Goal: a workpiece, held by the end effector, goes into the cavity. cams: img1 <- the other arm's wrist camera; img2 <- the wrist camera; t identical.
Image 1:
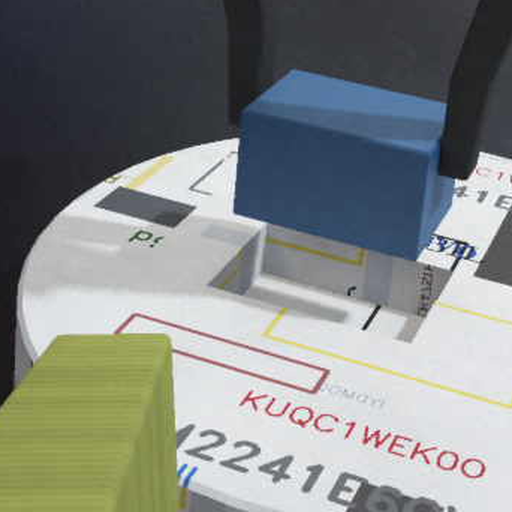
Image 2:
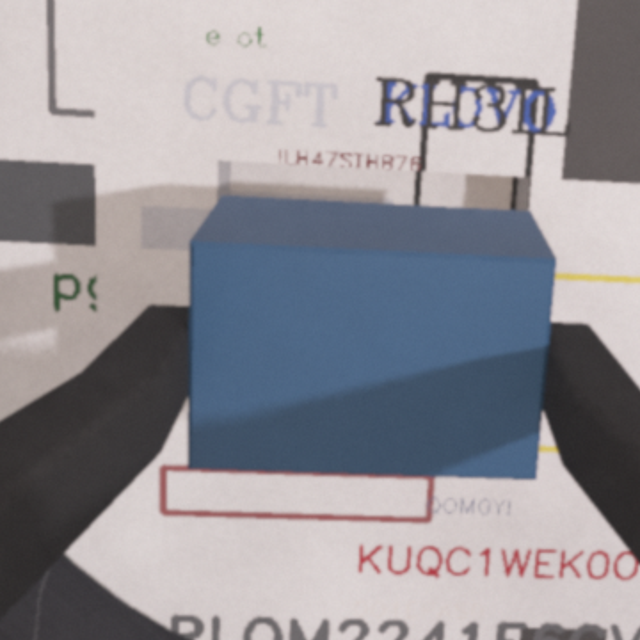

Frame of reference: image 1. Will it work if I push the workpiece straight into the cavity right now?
Yes. It's lined up and straight, so push it straight in.
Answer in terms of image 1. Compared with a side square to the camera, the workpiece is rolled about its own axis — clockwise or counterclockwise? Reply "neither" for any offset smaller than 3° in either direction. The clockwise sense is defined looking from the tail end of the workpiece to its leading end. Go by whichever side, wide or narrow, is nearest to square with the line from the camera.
clockwise
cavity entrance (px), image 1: (333, 277)
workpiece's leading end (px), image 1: (345, 211)
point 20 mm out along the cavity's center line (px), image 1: (342, 194)
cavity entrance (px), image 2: (370, 274)
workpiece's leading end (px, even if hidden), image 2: (373, 300)
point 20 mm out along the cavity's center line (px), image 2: (367, 317)
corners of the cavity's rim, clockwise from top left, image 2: (217, 160), (530, 177), (513, 381), (214, 369)
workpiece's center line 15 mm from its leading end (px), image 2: (371, 338)
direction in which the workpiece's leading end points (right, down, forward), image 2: [-0.06, -0.23, 0.97]
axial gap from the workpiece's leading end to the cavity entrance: 16 mm
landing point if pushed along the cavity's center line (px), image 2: (374, 267)
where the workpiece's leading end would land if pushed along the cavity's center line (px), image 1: (337, 276)
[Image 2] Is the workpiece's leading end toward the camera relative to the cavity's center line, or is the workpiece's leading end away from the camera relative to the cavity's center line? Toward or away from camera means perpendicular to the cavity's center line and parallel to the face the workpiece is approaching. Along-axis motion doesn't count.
toward
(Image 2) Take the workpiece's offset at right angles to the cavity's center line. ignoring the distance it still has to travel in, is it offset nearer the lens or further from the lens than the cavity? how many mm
nearer the lens, 1 mm
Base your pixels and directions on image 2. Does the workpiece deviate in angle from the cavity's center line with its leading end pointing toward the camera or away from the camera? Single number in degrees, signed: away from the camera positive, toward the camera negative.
0
